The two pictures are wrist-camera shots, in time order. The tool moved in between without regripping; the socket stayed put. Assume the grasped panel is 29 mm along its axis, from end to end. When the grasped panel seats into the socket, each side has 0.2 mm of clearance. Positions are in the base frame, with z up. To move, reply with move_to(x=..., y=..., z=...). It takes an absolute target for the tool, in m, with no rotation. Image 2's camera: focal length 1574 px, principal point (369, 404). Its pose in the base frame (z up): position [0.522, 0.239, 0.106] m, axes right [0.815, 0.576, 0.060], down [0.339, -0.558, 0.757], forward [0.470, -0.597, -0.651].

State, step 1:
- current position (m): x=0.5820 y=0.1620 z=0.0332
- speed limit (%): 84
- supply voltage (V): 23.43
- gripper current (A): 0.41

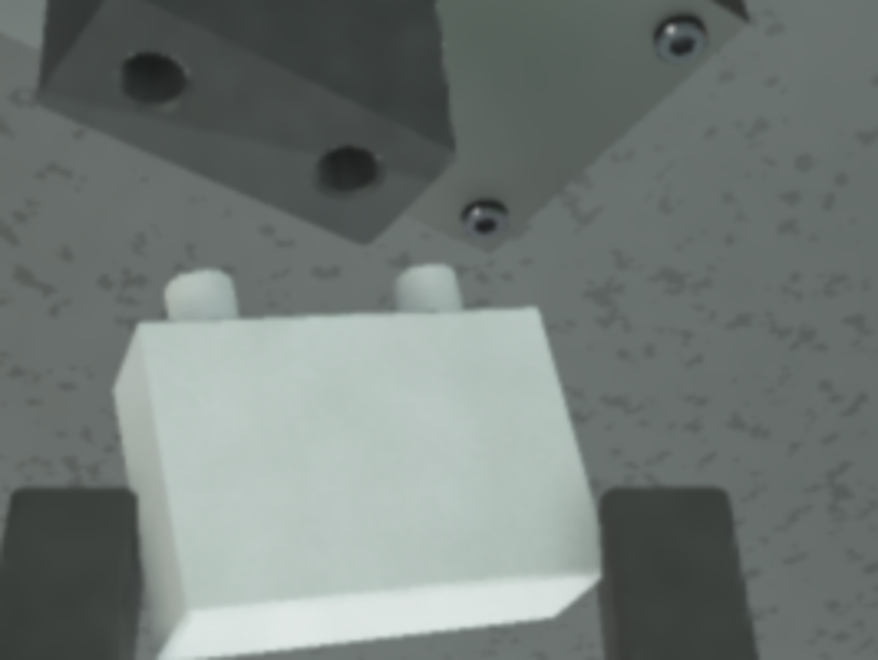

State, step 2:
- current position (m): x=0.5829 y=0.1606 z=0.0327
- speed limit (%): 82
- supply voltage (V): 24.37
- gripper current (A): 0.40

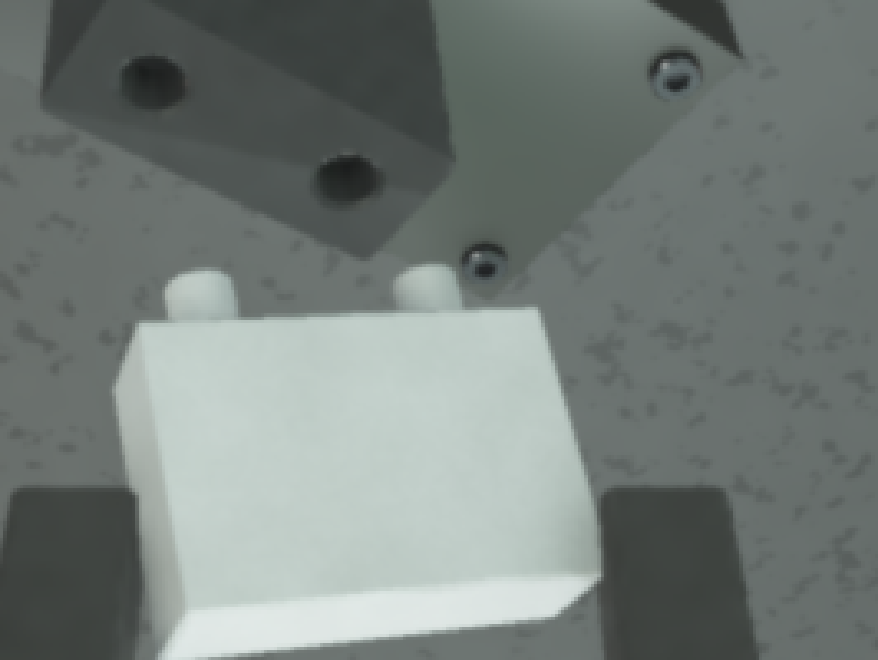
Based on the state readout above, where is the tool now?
x=0.5829 y=0.1606 z=0.0327

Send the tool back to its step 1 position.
move_to(x=0.5820, y=0.1620, z=0.0332)
